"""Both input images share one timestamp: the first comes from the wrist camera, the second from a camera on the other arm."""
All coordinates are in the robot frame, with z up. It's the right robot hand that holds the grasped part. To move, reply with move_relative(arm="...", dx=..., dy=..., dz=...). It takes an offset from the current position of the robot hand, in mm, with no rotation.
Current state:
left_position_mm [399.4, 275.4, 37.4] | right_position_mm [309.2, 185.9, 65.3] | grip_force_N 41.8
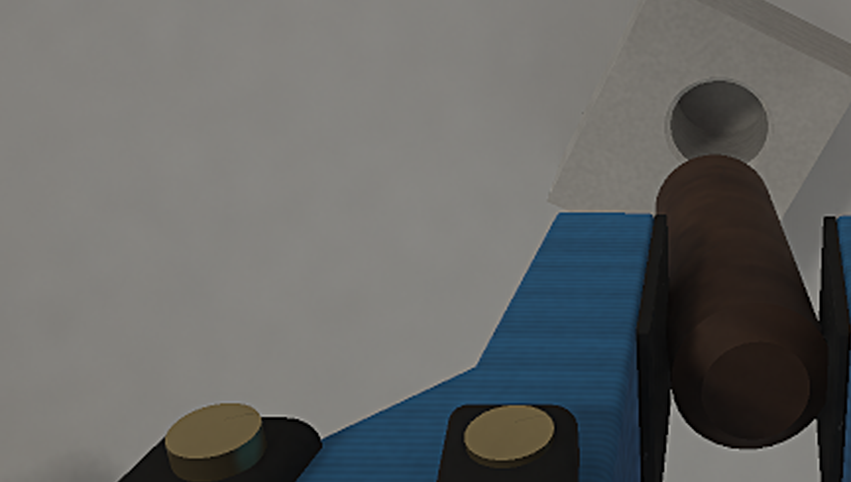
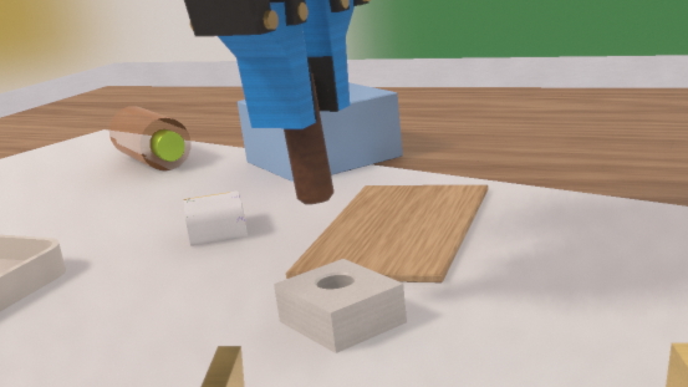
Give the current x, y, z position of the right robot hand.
[309.2, 185.9, 65.3]

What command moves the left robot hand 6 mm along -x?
move_relative(arm="left", dx=-6.0, dy=0.0, dz=0.0)
